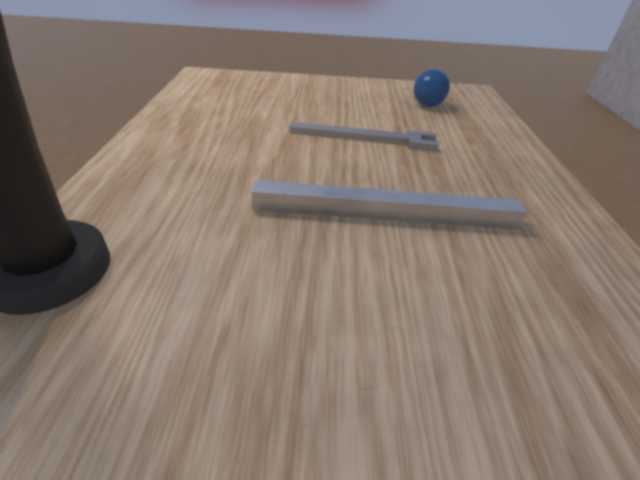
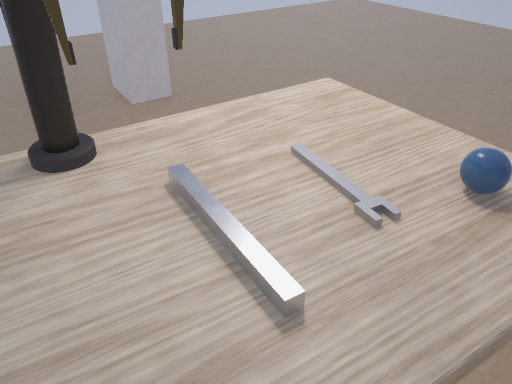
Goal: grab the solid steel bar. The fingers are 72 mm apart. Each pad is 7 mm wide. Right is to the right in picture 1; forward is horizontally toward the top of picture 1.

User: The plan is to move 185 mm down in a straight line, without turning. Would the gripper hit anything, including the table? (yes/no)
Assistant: no
